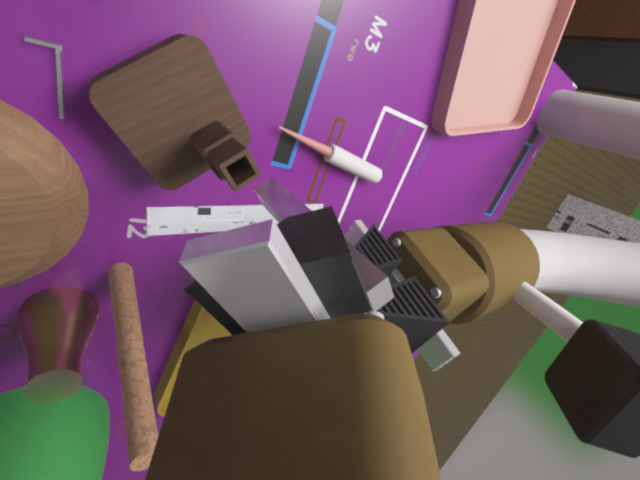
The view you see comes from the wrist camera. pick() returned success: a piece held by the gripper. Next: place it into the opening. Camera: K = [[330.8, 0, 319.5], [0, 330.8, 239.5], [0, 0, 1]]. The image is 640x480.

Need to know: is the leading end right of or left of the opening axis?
right
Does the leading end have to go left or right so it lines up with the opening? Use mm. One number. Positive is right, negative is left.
-3
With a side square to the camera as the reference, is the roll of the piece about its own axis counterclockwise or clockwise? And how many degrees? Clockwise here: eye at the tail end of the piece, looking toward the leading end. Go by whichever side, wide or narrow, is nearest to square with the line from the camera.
15° clockwise
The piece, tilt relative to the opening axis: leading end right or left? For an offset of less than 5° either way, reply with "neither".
neither
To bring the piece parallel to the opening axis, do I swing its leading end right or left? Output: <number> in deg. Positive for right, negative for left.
0
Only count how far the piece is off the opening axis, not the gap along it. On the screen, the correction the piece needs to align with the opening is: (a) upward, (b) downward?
(a) upward
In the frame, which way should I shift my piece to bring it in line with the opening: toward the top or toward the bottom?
top
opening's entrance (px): [241, 170]
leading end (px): [267, 191]
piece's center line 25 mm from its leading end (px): [292, 215]
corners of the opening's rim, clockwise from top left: [225, 167], [245, 155], [256, 174], [236, 186]
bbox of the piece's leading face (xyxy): [253, 176, 281, 206]
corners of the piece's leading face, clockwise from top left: [253, 188], [272, 176], [281, 194], [263, 206]
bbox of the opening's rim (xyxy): [225, 155, 256, 186]
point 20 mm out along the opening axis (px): [256, 185]
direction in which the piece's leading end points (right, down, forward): [-0.50, -0.49, 0.71]
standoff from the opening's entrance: 25 mm
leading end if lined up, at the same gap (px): [260, 189]
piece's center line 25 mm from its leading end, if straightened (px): [292, 215]
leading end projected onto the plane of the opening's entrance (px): [248, 172]
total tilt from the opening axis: 0°
